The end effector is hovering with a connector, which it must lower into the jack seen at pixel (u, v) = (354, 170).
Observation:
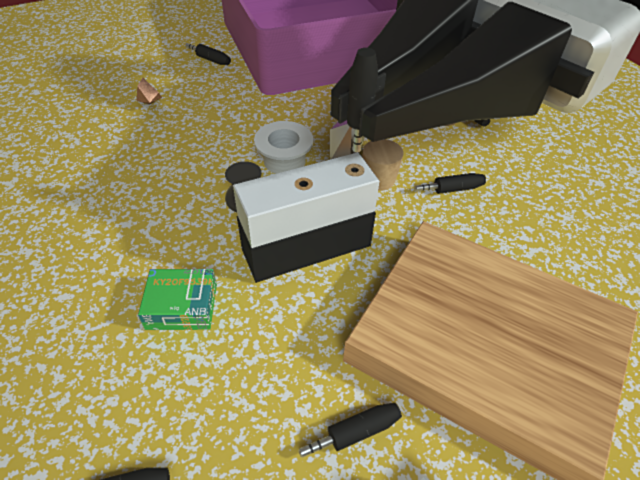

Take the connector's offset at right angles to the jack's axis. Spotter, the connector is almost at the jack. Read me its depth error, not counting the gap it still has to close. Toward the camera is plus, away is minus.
+15.3 mm

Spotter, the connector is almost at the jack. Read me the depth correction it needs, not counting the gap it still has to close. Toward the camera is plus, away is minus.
-15.3 mm
